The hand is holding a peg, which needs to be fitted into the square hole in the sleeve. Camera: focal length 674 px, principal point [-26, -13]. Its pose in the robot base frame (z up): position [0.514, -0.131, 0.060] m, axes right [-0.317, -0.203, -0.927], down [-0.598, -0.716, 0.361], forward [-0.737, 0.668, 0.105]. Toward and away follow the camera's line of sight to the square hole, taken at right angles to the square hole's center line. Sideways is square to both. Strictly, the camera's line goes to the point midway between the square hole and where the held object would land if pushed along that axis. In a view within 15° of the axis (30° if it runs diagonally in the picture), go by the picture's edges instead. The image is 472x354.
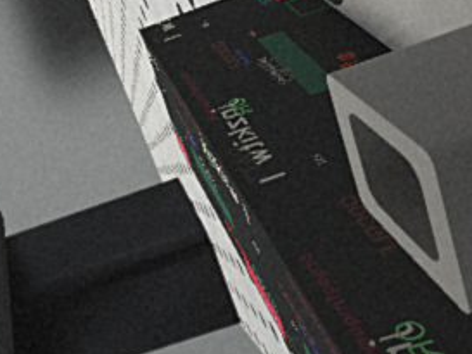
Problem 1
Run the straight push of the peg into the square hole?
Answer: Yes. It's lined up and straight, so slide it straight in.
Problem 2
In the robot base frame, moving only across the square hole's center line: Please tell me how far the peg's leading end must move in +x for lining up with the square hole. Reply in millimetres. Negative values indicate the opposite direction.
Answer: 0.0
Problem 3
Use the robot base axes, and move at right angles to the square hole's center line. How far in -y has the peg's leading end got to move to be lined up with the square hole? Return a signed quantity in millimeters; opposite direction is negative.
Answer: -0.2
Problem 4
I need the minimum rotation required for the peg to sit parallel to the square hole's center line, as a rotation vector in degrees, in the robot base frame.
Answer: [0, 0, 0]
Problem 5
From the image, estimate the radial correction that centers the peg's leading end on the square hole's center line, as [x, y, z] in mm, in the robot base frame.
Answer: [0.0, 0.2, 0.0]
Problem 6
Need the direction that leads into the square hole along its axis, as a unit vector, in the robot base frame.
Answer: [0.00, 0.00, -1.00]
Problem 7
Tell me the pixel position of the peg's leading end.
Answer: [207, 246]
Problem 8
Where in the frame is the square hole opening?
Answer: [390, 183]
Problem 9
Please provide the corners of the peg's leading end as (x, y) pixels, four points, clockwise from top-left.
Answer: [174, 169], [210, 237], [245, 332], [206, 253]
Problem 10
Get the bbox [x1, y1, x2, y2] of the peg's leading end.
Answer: [174, 169, 245, 332]
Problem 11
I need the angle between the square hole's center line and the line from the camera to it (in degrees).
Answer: 72.6°
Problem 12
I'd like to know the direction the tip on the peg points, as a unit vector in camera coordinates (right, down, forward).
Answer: [0.92, -0.36, -0.11]
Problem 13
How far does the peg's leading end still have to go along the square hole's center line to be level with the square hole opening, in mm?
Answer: 18.9 mm
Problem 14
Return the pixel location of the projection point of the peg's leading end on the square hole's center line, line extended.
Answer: [207, 244]
